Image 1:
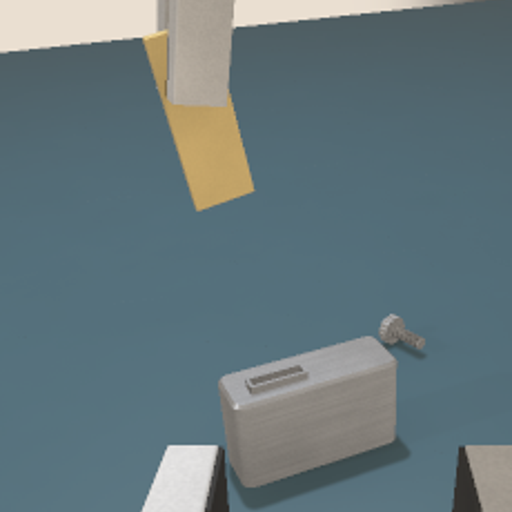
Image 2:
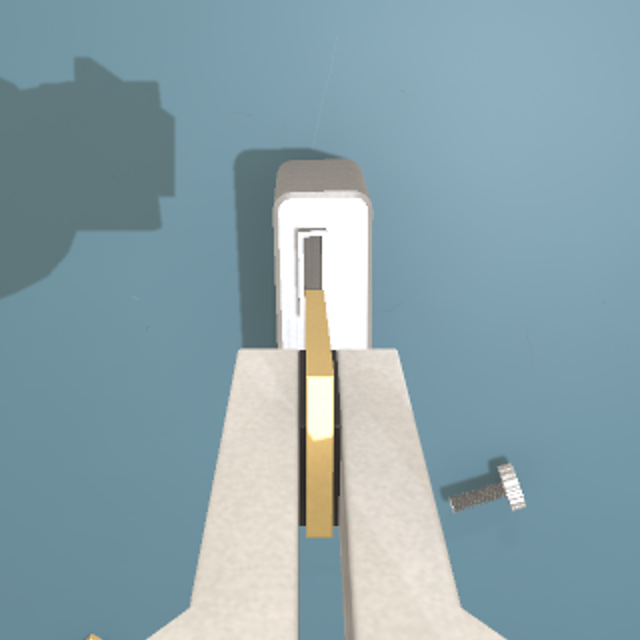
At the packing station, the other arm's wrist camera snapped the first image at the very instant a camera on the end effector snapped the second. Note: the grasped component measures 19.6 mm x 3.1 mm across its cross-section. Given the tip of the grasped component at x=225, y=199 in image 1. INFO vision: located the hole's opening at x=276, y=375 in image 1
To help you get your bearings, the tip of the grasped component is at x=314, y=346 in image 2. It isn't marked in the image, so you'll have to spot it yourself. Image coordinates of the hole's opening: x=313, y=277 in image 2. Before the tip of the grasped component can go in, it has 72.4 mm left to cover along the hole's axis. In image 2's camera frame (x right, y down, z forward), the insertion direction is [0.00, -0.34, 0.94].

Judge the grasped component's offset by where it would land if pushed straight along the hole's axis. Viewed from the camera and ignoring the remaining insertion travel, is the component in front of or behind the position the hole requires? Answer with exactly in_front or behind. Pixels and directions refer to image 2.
in_front

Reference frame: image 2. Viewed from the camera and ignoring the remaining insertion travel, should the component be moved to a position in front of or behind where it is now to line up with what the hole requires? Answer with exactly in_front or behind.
behind

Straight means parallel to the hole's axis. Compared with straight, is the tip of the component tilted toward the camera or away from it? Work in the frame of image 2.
The tip is tilted 9° away from the camera.

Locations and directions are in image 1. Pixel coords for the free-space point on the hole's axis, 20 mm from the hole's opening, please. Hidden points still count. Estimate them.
x=272, y=330

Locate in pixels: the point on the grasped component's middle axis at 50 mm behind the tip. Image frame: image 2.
x=319, y=452

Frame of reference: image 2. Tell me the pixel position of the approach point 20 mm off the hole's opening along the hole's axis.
x=314, y=305

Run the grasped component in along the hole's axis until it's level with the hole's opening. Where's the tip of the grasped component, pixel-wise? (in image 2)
x=310, y=230

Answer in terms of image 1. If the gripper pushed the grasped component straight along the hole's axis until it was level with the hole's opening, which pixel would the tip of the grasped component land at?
x=247, y=384
